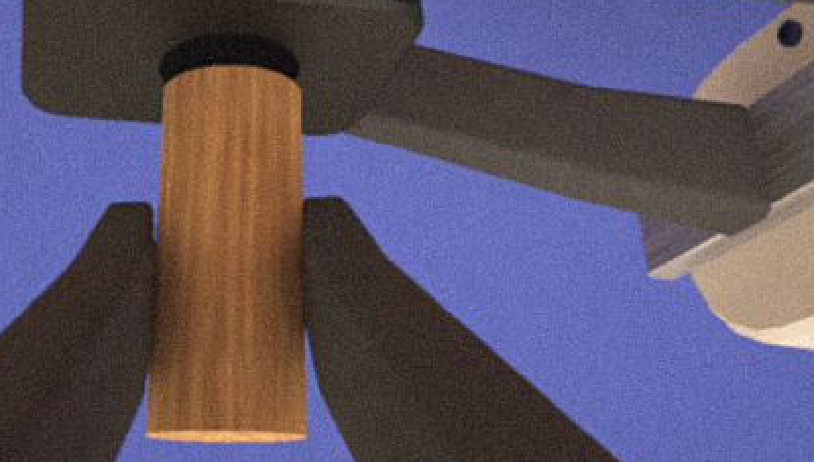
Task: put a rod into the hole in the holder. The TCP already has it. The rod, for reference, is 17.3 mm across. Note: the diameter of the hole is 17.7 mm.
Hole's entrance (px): (229, 70)
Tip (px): (232, 94)
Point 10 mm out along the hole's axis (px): (230, 142)
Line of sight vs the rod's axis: 67°
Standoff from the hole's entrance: 2.3 mm
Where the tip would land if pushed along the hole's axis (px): (232, 78)
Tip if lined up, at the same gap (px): (229, 86)
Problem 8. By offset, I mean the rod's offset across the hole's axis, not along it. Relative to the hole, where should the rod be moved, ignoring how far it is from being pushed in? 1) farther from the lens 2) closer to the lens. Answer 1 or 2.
2
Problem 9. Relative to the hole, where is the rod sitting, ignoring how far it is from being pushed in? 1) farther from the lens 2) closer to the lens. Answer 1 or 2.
1
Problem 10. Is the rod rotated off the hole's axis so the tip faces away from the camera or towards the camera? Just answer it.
Towards
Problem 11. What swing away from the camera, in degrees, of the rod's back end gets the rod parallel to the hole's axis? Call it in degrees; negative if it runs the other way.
-5
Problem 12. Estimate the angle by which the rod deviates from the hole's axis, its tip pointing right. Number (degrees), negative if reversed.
1
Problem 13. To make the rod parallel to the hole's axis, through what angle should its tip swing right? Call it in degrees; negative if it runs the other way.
-1
